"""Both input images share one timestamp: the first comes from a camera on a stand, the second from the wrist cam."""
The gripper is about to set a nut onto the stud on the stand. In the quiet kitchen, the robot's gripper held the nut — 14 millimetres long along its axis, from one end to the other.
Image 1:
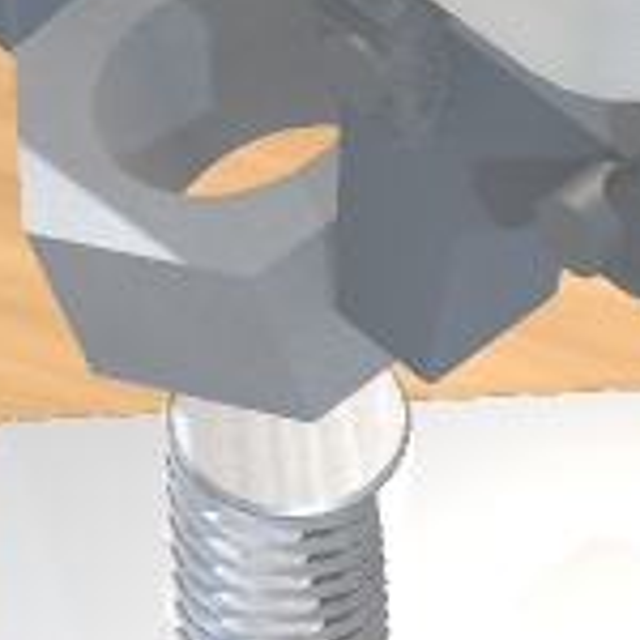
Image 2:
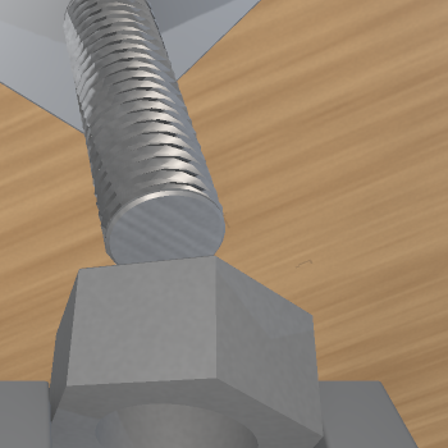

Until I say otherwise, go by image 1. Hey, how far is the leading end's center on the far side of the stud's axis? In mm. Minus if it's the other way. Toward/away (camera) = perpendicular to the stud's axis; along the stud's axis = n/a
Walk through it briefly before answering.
Image 1: leading end at (293, 233), stud at (288, 413)
Image 2: leading end at (178, 323), stud at (166, 238)
Let g be the gap along the axis, d the offset away from image 1's camera, and s the offset to the right in image 1
s ≈ -0.2 mm
In image 1 it looks 10.7 mm out along the axis: 0.61 g + 0.79 d = 10.7
In image 2 it looks 9.4 mm out along the axis: 0.72 g - 0.61 d - 0.34 s = 9.4
Solving: g = 14.8 mm, d = 2.1 mm
=> 2.1

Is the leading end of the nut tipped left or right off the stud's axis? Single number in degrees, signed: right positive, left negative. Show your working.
Leading end at (293, 233)
10 mm back along its center line: (249, 122)
If it were straight, that would be at (298, 119)
The difference has a component of 48.7 px left
At about 17.43 px/mm, that's 48.7 / 17.43 = 2.8 mm
Its back end leans asin(2.8 / 10) = 16° that way, so its leading end points right
=> 16
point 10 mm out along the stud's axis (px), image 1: (293, 311)
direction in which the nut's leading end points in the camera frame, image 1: [0.27, 0.52, 0.81]
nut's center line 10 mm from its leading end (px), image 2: (176, 407)
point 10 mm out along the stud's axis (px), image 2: (182, 298)
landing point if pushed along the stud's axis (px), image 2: (154, 231)
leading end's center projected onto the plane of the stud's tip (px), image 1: (286, 388)

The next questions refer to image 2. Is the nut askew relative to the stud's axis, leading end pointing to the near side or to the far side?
near side
